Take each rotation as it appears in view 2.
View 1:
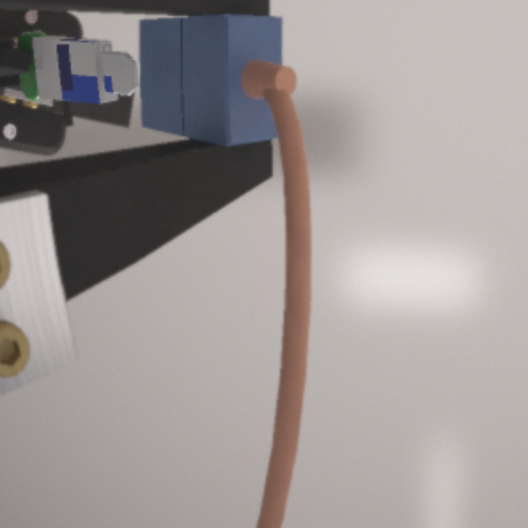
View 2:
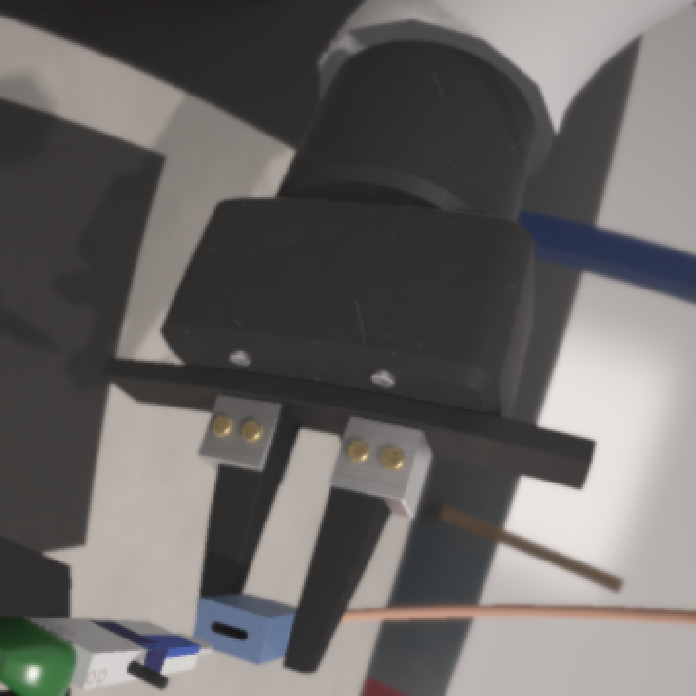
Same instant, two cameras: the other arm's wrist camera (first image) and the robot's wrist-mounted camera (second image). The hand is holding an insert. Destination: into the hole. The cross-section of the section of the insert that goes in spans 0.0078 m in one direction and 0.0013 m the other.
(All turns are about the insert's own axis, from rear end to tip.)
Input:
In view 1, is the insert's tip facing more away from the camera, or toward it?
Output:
Toward

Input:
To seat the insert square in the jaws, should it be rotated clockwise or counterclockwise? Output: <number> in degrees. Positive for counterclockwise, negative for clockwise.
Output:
+21
